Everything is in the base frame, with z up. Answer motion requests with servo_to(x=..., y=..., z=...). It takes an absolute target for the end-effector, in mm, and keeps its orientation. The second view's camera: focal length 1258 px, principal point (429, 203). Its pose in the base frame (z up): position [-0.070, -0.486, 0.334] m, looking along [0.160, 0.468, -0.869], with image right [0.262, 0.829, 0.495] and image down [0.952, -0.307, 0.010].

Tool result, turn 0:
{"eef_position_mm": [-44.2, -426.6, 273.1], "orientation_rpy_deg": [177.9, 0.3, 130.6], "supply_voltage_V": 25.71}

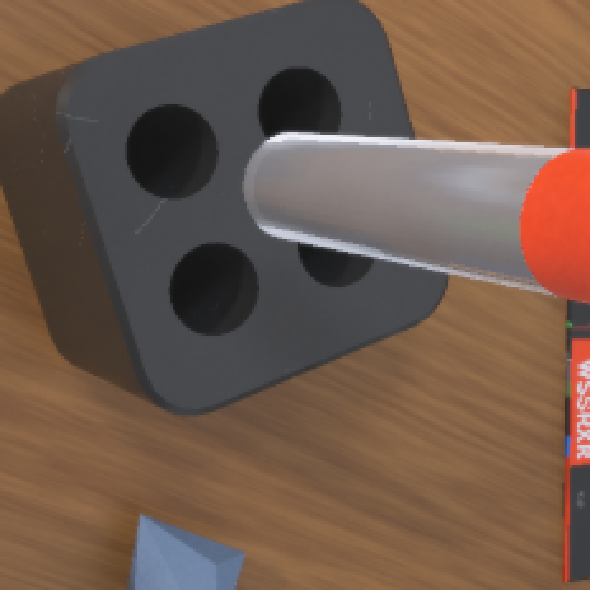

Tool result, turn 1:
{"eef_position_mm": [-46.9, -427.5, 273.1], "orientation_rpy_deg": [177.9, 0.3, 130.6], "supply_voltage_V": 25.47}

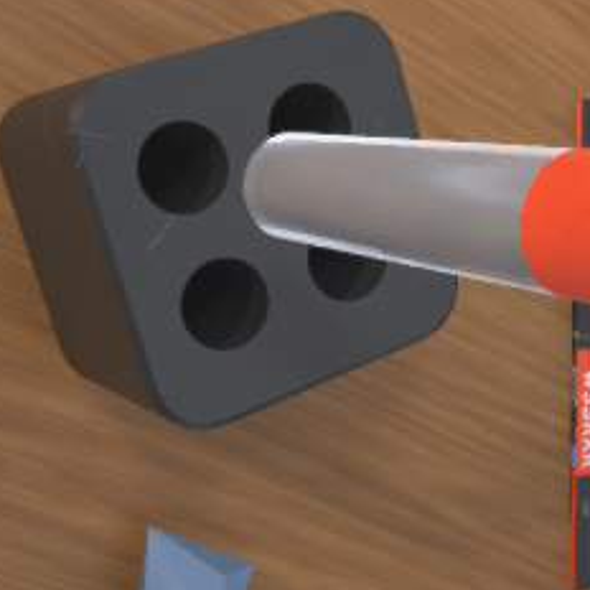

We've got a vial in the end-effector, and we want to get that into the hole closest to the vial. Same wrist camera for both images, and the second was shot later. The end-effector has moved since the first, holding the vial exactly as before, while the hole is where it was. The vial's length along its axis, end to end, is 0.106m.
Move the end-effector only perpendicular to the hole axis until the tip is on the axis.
servo_to(x=-49.0, y=-425.2, z=273.1)
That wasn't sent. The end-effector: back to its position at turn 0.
servo_to(x=-44.2, y=-426.6, z=273.1)
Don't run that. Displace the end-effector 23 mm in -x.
servo_to(x=-69.9, y=-427.5, z=273.1)
